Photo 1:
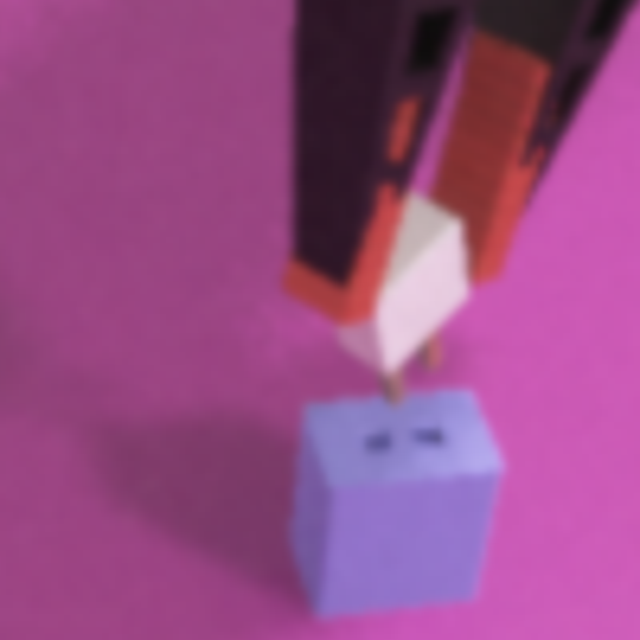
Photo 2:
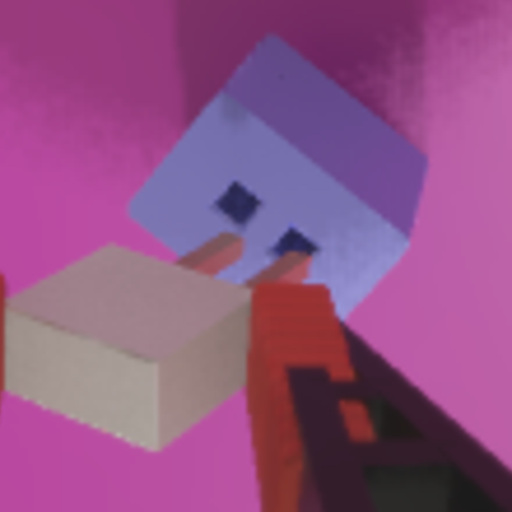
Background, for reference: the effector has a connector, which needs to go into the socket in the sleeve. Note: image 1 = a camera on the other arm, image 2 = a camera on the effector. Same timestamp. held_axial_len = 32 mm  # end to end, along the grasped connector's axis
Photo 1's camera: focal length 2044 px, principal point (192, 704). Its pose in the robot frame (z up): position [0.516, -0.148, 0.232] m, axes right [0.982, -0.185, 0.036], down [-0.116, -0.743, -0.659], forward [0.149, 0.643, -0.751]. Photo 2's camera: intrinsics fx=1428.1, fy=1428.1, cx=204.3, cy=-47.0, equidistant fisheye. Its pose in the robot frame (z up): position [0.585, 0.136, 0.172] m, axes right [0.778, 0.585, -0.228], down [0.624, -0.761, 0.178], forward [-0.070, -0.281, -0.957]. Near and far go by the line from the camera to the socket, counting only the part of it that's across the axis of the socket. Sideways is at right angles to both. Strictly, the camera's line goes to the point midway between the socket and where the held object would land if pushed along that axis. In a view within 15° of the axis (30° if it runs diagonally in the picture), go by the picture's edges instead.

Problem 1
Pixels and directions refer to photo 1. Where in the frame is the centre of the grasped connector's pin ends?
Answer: (412, 380)
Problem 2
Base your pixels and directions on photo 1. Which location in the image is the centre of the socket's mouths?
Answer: (402, 437)
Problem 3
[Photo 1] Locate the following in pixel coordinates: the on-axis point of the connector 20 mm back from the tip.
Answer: (400, 299)
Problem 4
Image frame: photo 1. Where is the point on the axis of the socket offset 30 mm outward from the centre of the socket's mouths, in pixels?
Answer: (426, 274)
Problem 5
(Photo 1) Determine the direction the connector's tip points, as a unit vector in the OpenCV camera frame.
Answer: [0.18, 0.42, 0.89]
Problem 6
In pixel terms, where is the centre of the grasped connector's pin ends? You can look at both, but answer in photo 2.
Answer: (266, 254)
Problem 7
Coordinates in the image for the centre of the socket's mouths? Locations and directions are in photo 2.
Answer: (265, 227)
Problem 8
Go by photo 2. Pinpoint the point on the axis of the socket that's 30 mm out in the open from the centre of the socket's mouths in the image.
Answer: (202, 345)
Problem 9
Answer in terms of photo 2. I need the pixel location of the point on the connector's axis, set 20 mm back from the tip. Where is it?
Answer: (154, 327)
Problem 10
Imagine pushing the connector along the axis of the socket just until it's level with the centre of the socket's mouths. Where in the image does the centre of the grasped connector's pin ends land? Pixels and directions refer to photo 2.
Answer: (282, 222)
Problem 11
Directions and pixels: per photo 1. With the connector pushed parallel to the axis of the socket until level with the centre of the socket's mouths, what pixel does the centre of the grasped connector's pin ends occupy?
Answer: (405, 428)
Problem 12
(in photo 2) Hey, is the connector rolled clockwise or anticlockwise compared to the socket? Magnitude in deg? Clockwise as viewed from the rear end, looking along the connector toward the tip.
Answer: 34° anticlockwise
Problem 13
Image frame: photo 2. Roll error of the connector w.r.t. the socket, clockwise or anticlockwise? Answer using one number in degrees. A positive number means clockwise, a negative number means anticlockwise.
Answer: -34
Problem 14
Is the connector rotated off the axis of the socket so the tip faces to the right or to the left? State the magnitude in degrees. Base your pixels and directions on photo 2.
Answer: 18° right
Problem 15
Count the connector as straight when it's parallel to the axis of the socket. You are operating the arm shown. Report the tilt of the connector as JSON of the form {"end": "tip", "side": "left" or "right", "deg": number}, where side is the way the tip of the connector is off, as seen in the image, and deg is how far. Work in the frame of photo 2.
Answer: {"end": "tip", "side": "right", "deg": 18}
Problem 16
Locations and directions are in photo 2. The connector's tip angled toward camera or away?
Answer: toward
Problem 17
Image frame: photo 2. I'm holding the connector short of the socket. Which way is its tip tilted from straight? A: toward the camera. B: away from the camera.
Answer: A
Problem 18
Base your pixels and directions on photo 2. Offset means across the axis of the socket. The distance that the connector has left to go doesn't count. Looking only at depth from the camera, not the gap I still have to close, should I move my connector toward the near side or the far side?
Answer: Toward the far side.
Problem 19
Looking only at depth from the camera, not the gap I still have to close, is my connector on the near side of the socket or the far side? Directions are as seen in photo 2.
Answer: It's on the near side.
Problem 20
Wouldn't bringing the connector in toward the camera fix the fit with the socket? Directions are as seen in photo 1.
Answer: Yes
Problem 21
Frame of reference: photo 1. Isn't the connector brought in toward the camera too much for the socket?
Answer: No
